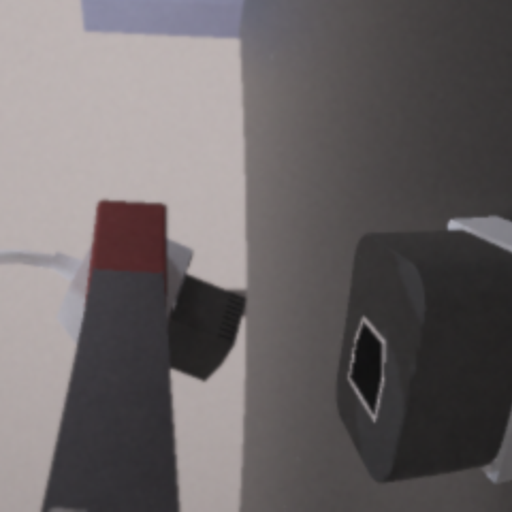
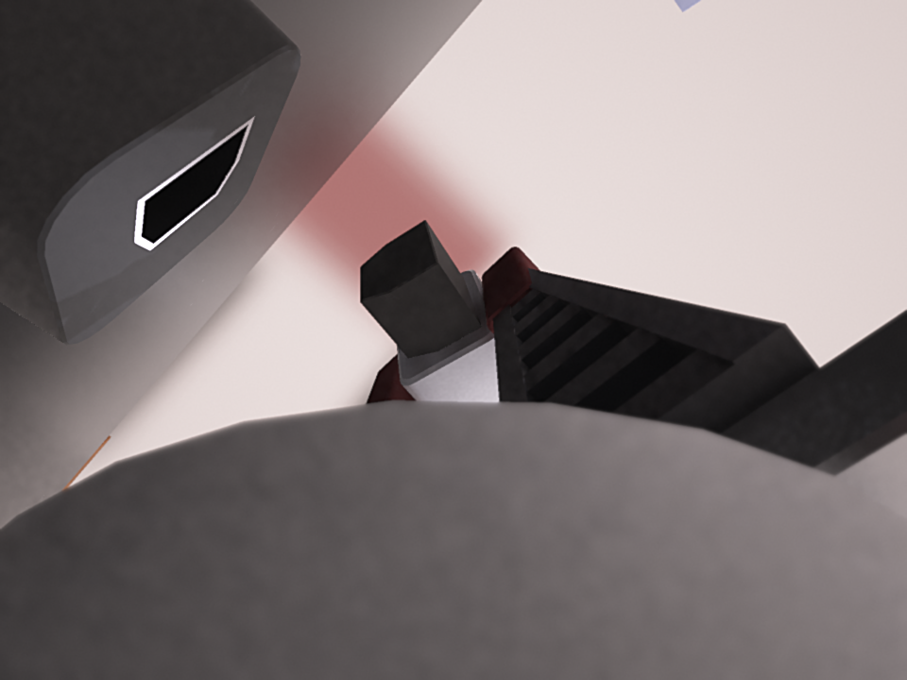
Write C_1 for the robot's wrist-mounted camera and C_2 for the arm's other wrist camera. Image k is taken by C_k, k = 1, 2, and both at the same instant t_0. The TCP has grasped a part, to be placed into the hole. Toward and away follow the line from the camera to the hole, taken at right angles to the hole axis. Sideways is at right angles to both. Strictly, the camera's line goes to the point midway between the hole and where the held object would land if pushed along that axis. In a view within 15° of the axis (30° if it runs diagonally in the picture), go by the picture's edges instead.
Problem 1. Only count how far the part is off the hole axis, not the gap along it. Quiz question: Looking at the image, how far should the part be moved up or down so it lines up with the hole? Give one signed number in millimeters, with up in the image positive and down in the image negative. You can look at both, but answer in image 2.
-11.2 mm
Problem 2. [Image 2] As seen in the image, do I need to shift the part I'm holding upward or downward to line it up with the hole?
downward
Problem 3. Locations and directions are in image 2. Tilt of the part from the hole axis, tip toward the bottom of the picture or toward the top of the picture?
Up
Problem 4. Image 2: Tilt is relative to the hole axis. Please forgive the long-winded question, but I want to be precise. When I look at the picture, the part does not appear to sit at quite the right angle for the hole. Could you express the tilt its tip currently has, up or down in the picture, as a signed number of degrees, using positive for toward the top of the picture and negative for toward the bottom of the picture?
+10°
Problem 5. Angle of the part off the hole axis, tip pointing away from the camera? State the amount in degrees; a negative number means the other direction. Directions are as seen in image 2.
-19
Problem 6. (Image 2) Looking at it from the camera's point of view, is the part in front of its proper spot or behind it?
behind
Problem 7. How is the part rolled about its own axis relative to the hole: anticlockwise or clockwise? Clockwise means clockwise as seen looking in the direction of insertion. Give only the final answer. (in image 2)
Clockwise
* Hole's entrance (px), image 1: [367, 364]
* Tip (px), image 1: [228, 336]
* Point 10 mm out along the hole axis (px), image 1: [318, 367]
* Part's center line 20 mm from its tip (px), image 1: [141, 300]
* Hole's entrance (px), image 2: [192, 191]
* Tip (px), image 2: [394, 261]
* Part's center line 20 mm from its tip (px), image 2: [454, 341]
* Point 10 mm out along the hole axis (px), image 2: [257, 243]
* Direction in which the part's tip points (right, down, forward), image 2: [-0.49, -0.66, -0.57]
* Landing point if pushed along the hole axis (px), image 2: [259, 141]
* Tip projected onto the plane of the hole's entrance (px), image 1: [348, 334]
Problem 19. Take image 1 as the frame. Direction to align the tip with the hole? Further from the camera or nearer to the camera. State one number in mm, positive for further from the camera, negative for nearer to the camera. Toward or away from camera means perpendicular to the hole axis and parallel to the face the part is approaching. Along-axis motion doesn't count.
-12.5
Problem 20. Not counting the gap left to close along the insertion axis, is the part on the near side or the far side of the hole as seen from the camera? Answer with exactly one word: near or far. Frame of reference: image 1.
far
